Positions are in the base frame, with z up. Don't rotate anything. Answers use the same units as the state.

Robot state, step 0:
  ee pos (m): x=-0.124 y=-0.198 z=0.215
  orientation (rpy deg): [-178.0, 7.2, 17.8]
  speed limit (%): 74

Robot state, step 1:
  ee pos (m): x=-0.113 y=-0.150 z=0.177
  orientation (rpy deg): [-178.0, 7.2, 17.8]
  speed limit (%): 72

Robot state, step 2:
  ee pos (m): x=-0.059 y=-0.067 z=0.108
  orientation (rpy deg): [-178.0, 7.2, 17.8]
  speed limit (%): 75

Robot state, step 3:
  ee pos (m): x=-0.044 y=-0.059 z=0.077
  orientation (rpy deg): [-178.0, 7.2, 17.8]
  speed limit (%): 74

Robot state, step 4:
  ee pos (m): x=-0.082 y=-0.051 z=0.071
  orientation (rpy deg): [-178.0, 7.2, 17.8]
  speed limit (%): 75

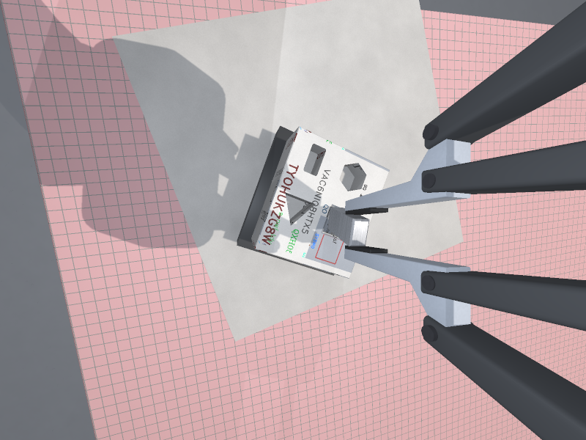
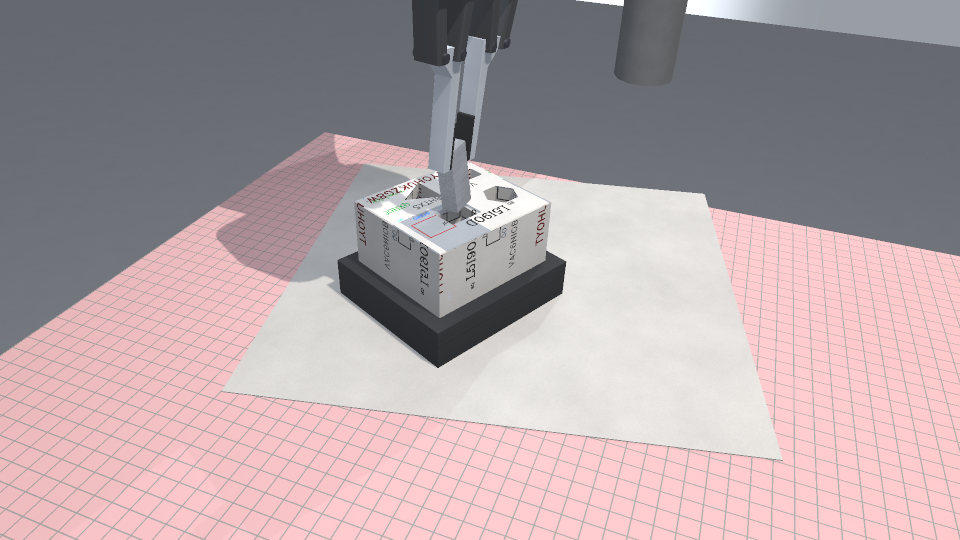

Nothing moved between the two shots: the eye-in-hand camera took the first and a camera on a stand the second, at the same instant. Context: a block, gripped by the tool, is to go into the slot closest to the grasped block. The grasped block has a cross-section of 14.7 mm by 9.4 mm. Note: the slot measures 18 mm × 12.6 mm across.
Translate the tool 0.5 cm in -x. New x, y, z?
x=-0.087 y=-0.051 z=0.071

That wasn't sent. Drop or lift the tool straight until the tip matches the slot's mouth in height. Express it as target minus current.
x=0.000 y=0.000 z=-0.002

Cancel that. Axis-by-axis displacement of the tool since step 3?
x=-0.038 y=0.008 z=-0.006

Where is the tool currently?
x=-0.082 y=-0.051 z=0.071
